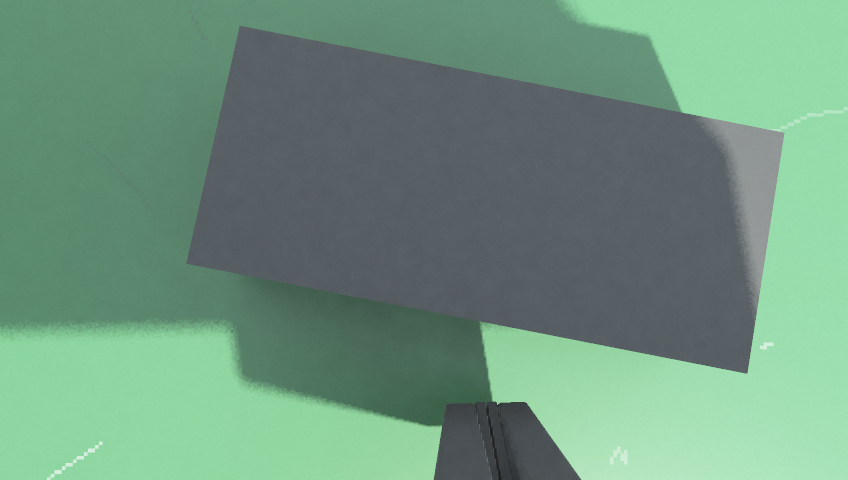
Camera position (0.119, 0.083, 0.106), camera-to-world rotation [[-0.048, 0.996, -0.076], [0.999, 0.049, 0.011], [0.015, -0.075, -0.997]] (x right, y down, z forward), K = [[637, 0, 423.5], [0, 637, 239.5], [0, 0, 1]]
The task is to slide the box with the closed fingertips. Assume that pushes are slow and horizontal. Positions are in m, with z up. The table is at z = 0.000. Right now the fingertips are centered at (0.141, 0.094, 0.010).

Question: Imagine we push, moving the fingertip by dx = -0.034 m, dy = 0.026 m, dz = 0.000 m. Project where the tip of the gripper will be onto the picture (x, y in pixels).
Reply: (660, 219)

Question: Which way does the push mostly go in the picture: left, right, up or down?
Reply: up

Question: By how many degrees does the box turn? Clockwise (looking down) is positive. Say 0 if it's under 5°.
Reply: -34

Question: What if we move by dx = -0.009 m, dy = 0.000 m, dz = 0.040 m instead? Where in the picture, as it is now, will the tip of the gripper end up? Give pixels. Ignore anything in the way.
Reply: (542, 437)
